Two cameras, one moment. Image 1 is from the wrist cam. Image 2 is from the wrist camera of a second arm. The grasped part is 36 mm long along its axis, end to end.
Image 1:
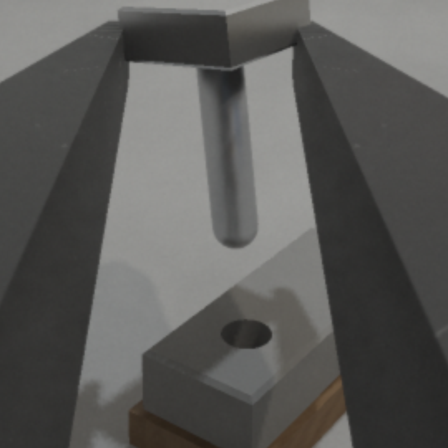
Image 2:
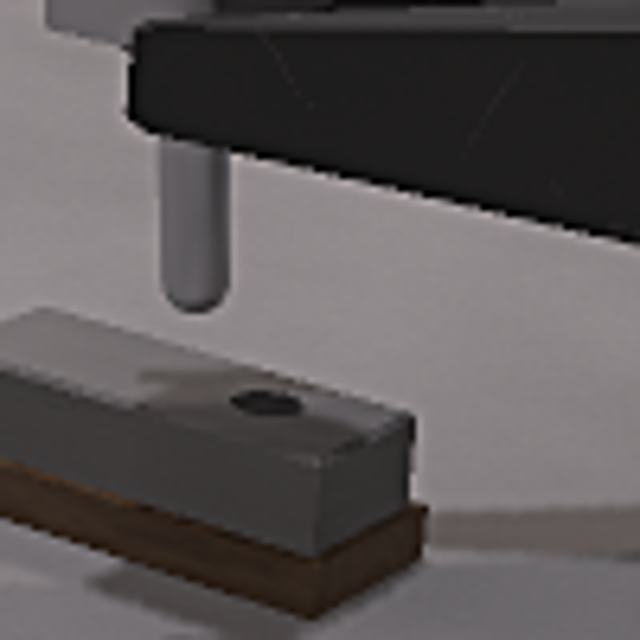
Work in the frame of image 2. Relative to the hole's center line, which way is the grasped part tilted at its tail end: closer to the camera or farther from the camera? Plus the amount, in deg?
Closer, 6°
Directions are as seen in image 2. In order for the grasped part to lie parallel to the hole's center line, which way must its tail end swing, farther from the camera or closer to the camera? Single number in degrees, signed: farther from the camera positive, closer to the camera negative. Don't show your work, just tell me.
+6
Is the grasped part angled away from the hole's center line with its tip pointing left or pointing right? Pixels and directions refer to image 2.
Right
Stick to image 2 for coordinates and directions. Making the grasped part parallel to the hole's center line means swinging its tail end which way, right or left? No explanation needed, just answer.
Right
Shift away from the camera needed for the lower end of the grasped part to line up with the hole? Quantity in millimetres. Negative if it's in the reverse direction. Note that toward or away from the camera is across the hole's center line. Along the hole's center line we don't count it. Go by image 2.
+2
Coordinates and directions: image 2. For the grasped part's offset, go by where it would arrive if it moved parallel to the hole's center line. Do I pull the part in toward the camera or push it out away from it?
Push it out away from the camera, 2 mm.
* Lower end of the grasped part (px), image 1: (237, 246)
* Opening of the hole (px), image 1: (246, 333)
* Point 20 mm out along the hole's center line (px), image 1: (248, 201)
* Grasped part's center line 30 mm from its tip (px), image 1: (217, 37)
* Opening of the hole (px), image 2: (268, 404)
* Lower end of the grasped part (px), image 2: (196, 310)
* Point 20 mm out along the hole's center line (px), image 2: (288, 198)
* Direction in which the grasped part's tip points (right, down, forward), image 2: [0.03, 0.90, 0.43]
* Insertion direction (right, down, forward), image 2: [-0.08, 0.94, 0.34]
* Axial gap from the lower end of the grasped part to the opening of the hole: 9 mm
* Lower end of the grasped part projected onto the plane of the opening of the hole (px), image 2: (188, 403)
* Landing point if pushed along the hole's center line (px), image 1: (236, 303)
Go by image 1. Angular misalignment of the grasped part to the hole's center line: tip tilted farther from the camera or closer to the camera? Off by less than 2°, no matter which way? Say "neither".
Closer
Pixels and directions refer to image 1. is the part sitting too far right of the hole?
no
